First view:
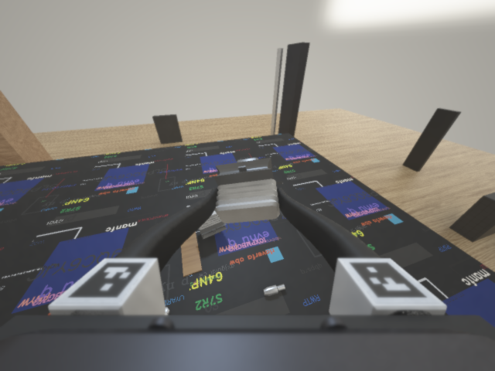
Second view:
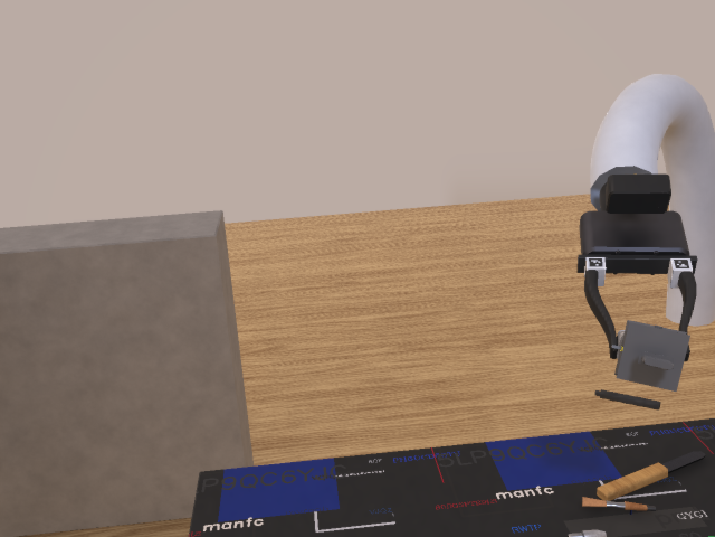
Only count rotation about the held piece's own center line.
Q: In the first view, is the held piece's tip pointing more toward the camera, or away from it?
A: Away
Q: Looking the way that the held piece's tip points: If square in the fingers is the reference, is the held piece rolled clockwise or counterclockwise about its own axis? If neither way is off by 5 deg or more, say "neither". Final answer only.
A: Counterclockwise
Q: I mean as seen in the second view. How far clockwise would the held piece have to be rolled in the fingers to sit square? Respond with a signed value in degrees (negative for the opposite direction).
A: -11
